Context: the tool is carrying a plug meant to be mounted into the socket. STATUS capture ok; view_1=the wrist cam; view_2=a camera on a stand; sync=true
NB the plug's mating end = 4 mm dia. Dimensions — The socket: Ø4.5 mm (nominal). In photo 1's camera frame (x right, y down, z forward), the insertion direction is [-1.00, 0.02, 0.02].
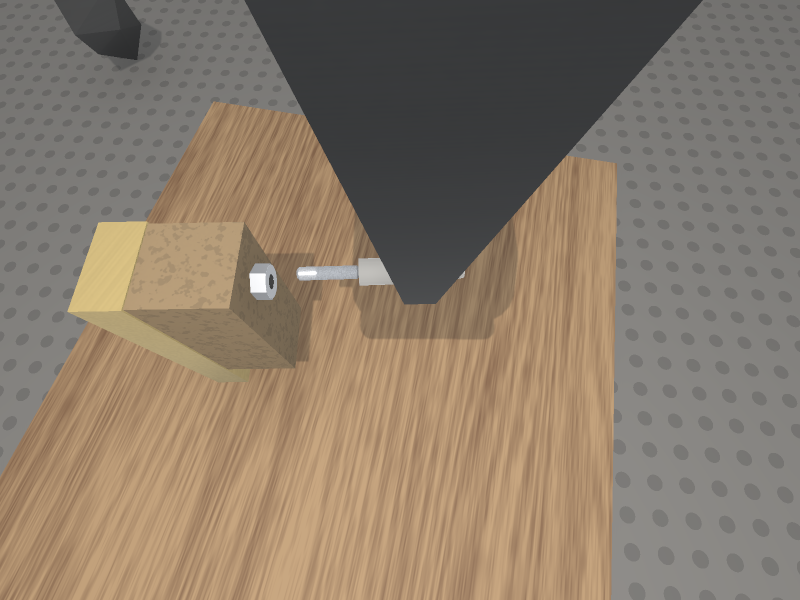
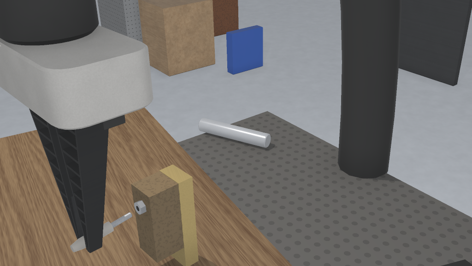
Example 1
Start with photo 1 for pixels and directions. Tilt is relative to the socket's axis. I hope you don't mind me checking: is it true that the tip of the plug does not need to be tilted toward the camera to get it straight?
Yes

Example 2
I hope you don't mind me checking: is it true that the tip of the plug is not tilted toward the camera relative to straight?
No

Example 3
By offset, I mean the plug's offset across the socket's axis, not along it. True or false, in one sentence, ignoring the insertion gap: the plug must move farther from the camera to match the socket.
False, it must not move farther from the camera.

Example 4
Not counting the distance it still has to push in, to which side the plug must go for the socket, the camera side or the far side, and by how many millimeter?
To the camera side, 1 mm.

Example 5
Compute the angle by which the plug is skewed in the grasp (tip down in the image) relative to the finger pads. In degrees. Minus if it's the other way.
+3
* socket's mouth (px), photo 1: (271, 281)
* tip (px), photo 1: (297, 273)
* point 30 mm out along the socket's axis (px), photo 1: (374, 279)
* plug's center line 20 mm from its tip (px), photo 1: (365, 271)
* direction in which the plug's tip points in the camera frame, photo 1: [-1.00, 0.03, -0.06]
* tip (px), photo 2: (131, 214)
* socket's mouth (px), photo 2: (137, 208)
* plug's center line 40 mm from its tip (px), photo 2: (83, 242)
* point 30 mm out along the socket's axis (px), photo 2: (102, 225)
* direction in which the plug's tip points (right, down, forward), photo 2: [0.71, -0.40, 0.58]
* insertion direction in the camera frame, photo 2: [0.74, -0.33, 0.58]
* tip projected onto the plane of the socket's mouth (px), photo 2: (139, 210)
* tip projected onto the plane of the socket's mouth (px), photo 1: (272, 274)
